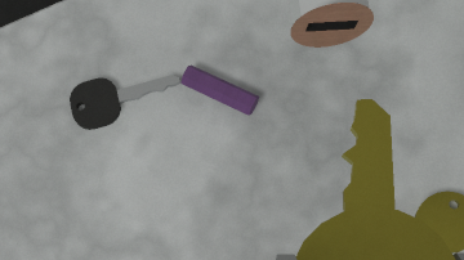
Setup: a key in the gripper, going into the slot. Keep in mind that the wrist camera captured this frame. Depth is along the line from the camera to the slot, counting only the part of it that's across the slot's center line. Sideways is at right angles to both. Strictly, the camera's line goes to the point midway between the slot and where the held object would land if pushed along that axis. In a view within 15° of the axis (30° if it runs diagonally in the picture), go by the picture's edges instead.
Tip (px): (363, 101)
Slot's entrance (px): (331, 25)
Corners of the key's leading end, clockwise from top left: (357, 99), (372, 98), (370, 102), (355, 103)
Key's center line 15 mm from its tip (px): (367, 190)
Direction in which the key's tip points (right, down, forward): [0.00, -0.99, 0.13]
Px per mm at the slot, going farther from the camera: 3.0
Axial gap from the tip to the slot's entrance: 14.4 mm
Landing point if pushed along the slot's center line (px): (351, 24)

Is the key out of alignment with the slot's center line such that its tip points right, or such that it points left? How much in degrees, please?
6° right

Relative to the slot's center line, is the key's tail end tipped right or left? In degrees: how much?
6° left

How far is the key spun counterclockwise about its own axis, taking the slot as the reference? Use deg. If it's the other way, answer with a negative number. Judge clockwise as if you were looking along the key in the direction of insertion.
9

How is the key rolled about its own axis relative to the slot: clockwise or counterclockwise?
Counterclockwise

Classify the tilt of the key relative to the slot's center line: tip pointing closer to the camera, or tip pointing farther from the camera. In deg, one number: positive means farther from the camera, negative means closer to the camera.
-7
